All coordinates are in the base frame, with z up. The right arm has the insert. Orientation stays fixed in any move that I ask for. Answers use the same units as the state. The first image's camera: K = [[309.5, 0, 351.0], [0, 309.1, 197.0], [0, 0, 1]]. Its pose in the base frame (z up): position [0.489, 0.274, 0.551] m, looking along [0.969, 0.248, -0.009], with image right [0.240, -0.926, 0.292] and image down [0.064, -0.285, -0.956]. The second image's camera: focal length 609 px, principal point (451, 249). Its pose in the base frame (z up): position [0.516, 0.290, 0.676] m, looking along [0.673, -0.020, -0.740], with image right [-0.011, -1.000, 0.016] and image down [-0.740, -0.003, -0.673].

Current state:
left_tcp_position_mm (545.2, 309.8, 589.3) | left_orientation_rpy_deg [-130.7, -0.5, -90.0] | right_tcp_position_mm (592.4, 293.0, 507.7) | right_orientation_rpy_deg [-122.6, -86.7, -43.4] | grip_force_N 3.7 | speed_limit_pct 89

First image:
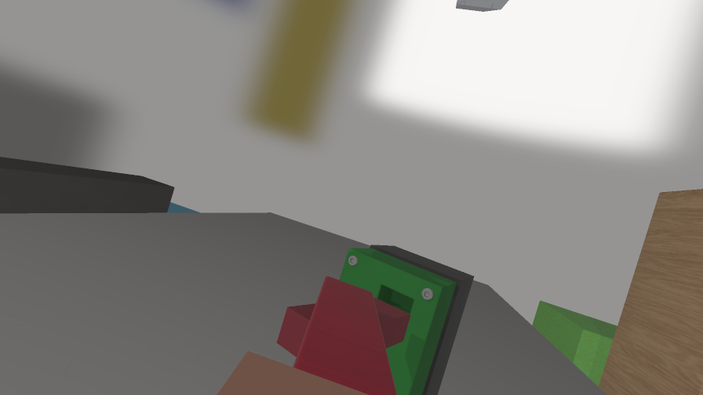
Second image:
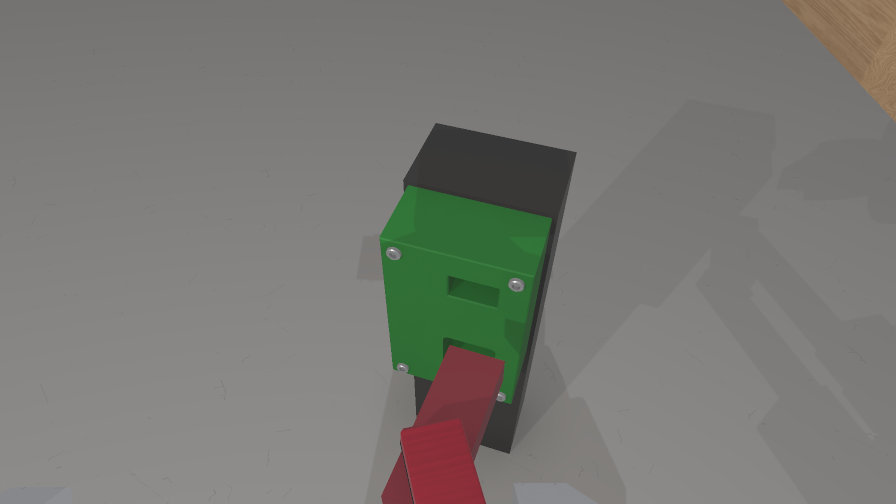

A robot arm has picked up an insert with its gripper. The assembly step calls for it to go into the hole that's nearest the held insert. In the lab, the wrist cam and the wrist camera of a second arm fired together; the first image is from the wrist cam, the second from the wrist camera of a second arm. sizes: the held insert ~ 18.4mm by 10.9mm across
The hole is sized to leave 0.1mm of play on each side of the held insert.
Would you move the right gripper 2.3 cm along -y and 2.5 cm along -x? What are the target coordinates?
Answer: (567.4, 270.0, 507.7)
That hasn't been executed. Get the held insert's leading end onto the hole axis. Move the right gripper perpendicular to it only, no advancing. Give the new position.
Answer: (595.5, 302.1, 506.0)
